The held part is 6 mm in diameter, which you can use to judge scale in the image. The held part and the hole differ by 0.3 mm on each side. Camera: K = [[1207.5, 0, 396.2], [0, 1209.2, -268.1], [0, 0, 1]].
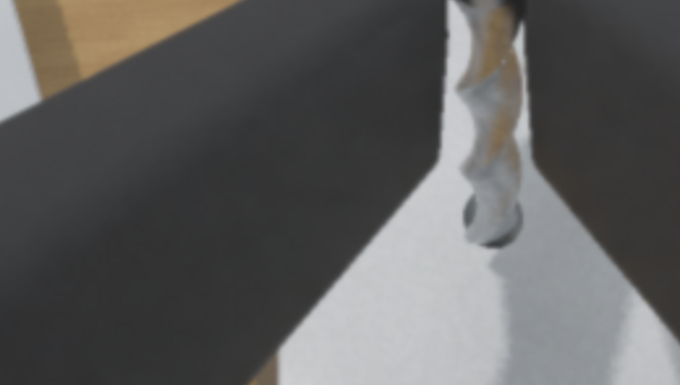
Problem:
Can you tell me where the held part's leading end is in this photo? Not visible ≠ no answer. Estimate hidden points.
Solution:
(490, 226)
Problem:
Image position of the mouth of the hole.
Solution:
(492, 217)
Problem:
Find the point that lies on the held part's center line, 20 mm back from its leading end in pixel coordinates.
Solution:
(489, 133)
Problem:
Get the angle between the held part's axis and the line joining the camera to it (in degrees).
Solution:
23
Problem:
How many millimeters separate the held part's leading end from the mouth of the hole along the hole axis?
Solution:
9.6 mm
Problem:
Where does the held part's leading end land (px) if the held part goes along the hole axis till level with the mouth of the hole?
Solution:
(490, 253)
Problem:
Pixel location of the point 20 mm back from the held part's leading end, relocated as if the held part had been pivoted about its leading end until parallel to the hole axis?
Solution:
(491, 159)
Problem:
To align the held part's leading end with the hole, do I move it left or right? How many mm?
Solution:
0.2 mm right
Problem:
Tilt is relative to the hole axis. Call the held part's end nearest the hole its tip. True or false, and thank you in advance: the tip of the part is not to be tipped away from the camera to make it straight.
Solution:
False
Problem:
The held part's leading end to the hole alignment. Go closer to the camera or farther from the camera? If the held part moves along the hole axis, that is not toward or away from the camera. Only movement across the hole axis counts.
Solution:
Farther
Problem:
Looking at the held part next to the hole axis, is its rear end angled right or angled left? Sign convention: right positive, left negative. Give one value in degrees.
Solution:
-1
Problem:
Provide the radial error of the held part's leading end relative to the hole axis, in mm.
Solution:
3.8
